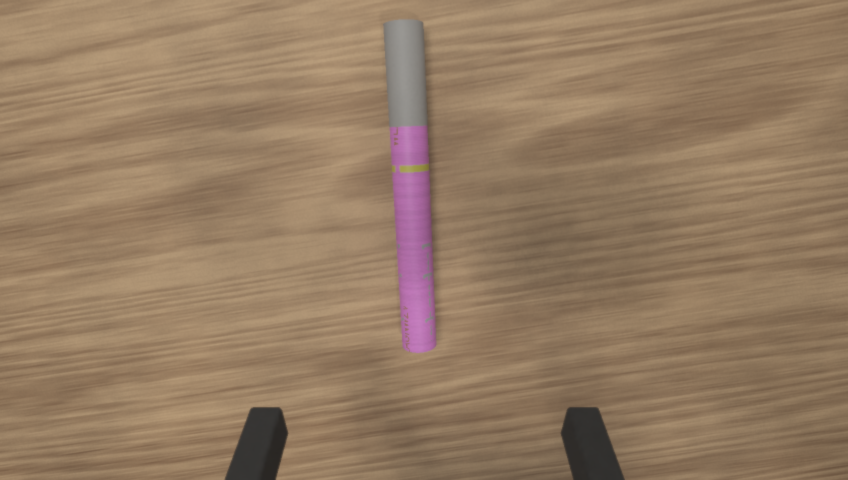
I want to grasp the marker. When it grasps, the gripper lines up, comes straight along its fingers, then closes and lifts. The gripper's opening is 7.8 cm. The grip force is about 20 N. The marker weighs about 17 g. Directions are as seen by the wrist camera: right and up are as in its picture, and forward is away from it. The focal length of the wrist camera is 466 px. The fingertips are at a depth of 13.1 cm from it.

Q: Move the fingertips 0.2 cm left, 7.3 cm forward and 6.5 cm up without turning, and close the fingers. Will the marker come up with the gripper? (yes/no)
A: yes

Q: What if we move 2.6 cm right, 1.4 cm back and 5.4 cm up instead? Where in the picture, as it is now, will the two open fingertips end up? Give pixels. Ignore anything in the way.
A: (373, 226) and (685, 226)

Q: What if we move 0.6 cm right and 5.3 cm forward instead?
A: (340, 368) and (538, 368)

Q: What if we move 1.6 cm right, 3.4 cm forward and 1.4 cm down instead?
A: (358, 422) and (578, 421)

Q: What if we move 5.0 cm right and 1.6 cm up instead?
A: (462, 364) and (740, 364)

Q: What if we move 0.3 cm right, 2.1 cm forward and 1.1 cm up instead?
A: (315, 361) and (554, 361)

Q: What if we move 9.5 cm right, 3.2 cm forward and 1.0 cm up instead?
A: (585, 357) and (807, 357)
